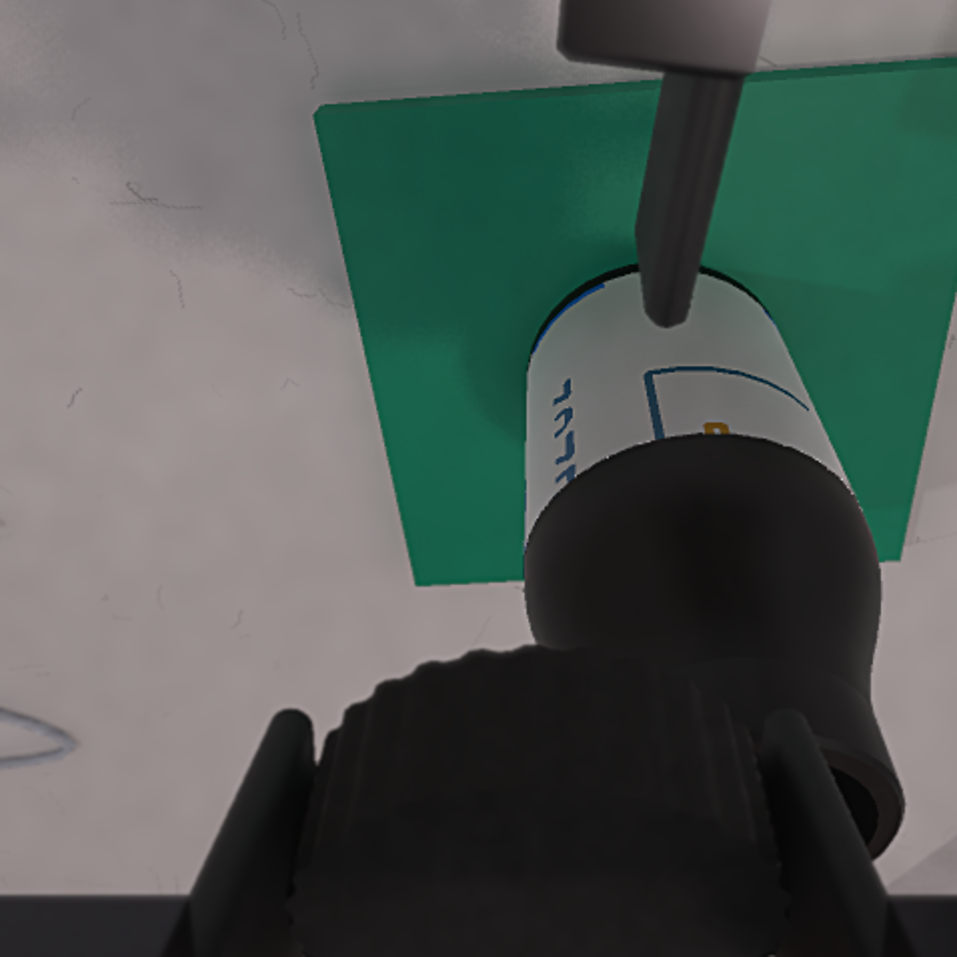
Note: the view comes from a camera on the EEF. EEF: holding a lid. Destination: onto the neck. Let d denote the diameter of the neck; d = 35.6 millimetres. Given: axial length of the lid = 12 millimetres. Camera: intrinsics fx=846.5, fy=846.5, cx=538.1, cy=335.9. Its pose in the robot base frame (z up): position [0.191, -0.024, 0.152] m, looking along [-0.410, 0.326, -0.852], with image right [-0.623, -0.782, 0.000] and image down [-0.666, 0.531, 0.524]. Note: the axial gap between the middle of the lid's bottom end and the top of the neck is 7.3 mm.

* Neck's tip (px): (748, 831)
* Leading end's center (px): (538, 789)
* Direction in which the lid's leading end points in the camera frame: [0.00, -0.52, 0.85]
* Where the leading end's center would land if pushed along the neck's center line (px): (538, 719)
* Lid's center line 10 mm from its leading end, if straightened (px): (538, 905)

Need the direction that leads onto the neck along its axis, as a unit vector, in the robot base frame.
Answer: [0.00, 0.00, -1.00]

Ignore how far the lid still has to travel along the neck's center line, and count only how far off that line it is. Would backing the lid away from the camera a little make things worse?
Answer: No

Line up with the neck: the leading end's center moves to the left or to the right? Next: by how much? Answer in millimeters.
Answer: 21.1 mm right

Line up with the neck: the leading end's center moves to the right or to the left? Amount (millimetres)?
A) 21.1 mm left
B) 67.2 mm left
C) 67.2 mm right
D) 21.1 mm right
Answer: D

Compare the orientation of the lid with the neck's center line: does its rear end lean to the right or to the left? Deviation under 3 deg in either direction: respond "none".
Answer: none

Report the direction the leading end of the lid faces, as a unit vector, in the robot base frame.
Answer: [0.00, 0.00, -1.00]

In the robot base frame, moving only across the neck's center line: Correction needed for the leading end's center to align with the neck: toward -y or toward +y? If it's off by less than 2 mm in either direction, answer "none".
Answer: -y
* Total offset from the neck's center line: 31.9 mm
